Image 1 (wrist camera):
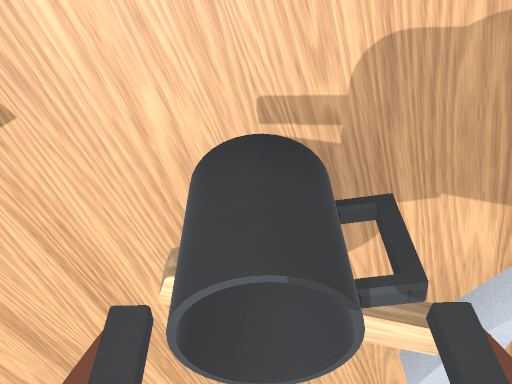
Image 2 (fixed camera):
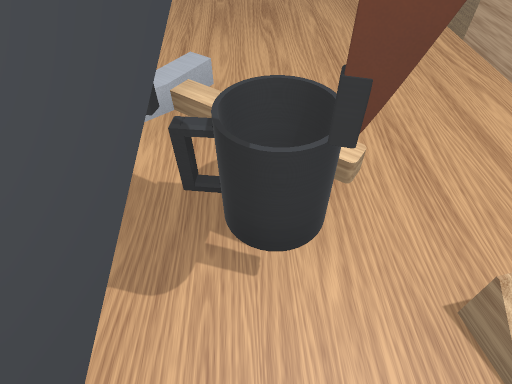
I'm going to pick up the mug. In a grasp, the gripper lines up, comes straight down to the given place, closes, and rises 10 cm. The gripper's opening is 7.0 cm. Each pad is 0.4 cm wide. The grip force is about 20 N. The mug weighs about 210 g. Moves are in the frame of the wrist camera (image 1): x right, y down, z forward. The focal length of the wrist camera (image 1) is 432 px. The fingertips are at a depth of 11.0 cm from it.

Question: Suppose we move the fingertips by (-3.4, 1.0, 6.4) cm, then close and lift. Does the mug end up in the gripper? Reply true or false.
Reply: true

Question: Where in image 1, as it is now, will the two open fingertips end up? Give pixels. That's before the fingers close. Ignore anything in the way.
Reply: (105, 294) and (280, 292)

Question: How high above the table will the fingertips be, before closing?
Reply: 7.3 cm
